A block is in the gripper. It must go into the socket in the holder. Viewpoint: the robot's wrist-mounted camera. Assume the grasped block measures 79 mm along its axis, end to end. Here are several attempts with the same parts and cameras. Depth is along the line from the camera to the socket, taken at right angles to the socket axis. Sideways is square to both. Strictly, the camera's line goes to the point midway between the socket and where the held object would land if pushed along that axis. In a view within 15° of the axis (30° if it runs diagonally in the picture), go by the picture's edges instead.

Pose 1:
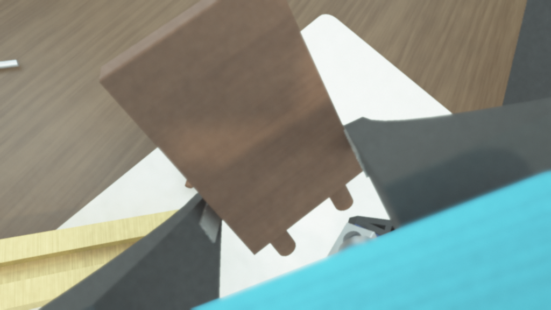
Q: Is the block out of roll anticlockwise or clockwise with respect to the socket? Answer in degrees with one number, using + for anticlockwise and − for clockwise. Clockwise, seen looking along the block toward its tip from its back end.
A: -23
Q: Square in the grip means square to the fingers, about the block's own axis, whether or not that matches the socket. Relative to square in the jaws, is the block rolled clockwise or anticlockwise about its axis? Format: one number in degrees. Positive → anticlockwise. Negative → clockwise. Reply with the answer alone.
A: +21
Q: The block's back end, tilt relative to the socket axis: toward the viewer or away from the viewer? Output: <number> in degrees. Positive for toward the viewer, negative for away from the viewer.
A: -3
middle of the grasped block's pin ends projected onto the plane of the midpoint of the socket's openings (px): (342, 263)

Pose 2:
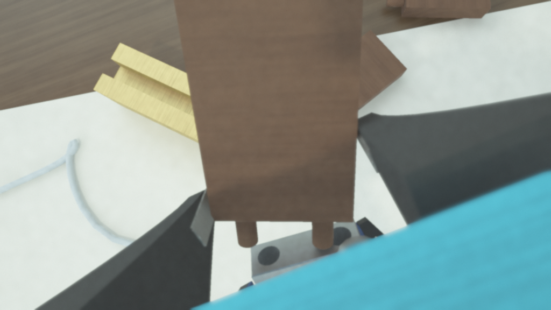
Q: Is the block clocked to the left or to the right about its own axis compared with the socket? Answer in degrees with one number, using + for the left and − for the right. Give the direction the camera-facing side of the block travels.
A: +9
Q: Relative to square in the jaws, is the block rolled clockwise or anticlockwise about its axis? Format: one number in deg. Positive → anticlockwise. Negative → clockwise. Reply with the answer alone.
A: -6
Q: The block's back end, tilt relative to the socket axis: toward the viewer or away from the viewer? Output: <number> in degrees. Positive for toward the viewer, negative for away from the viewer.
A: -6
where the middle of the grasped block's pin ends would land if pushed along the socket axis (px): (288, 249)

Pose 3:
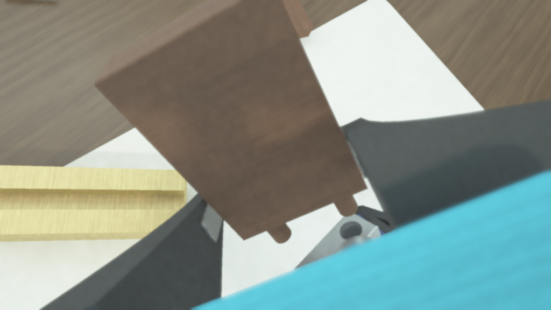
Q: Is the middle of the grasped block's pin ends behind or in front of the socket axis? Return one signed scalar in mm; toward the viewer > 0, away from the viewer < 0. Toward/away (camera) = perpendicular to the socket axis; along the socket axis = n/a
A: -9.7
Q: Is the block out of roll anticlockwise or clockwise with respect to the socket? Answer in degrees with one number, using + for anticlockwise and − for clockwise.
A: -34
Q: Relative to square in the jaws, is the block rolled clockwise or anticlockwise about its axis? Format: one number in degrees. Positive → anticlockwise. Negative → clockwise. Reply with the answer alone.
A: 0
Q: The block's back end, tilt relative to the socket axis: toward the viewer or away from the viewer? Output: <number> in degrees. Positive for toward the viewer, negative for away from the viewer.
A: +2
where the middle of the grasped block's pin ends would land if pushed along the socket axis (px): (321, 234)
